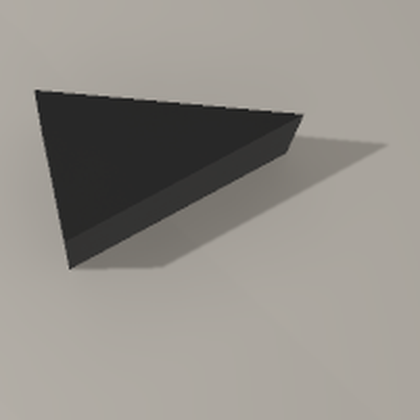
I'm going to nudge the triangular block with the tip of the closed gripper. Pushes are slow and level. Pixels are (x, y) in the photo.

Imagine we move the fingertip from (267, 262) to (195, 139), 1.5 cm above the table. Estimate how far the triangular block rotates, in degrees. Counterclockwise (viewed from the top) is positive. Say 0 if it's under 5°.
43
